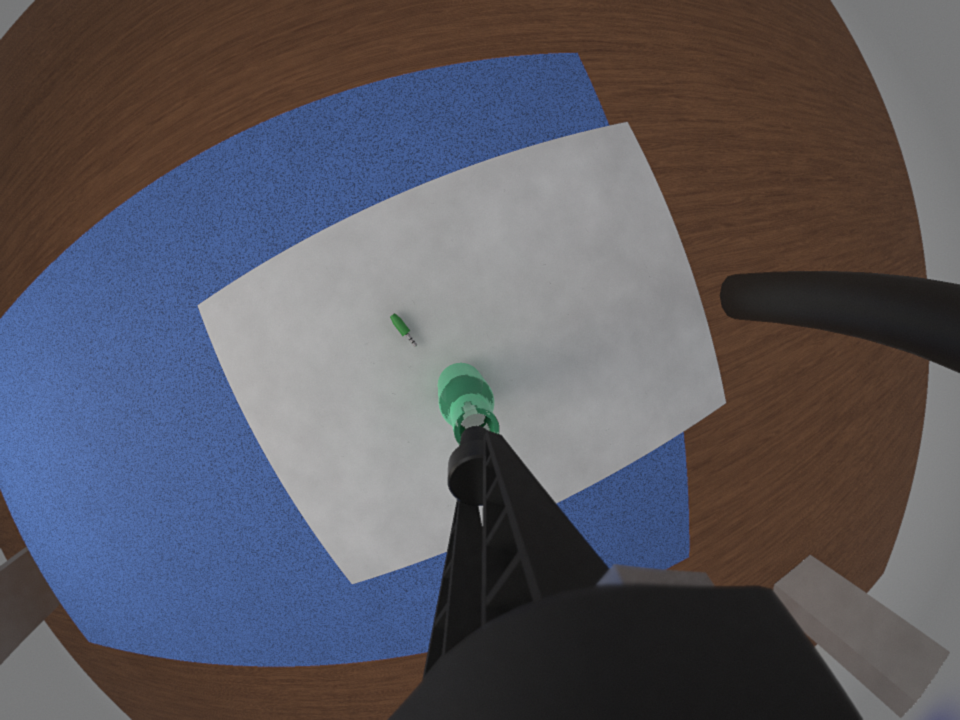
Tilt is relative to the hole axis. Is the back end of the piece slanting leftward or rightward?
It slants leftward.

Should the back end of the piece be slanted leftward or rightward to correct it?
It should be slanted rightward.

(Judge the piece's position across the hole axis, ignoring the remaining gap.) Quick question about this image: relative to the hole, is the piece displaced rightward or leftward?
It's displaced leftward.

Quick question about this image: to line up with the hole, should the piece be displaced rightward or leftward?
It should be displaced rightward.

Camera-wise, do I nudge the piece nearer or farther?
farther

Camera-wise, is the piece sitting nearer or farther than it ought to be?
nearer

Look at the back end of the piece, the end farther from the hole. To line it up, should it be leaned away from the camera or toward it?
Toward it

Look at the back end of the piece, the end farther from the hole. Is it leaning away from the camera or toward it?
Away

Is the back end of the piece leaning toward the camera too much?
No
